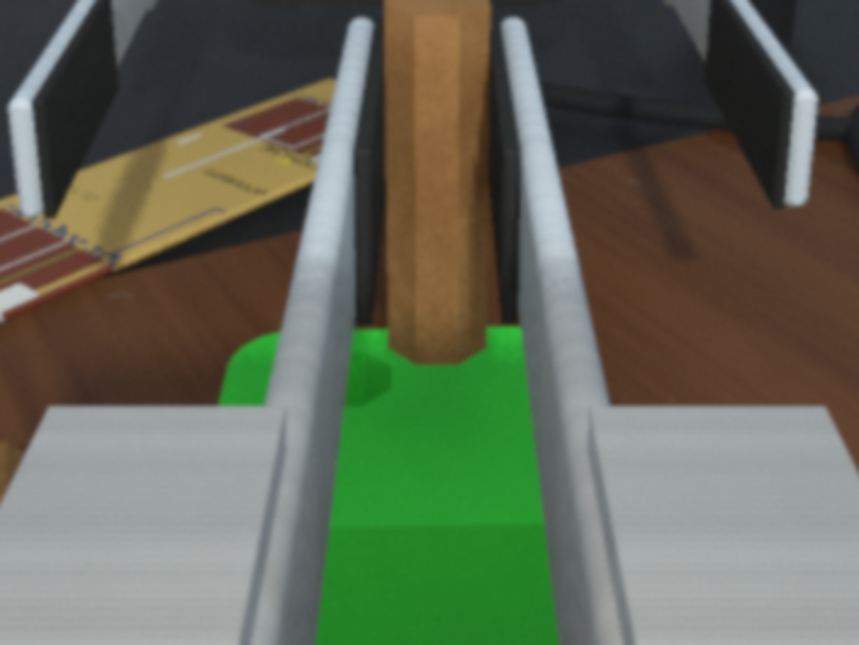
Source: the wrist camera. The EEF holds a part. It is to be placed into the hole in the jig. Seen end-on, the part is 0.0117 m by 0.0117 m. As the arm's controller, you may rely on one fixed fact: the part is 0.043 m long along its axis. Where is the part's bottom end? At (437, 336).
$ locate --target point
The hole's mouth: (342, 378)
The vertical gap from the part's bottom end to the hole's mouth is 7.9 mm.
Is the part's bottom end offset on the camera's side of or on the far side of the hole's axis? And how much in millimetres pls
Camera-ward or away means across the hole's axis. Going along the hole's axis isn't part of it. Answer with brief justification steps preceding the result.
Tip at (437, 336), hole at (342, 378)
Gap along the axis ≈ 7.9 mm
Pushed straight in, it lands at (437, 394)
Its miss has a component of 18.6 px towards the camera
Scale that way ≈ 4.61 px/mm
Offset = 18.6 / 4.61 = 4.0 mm
Answer: camera's side, 4.0 mm
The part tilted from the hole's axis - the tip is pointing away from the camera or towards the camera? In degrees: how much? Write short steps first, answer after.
If it were straight, the part would be seen about 59° from end-on
It's seen about 57° from end-on
Its tail end leans 59 - 57 = 2° towards the camera, so its tip points away from the camera
Answer: away, 2°
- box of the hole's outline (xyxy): [293, 351, 391, 407]
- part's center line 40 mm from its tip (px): (437, 25)
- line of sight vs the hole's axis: 58°
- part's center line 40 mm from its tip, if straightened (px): (437, 21)
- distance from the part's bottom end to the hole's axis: 12.4 mm
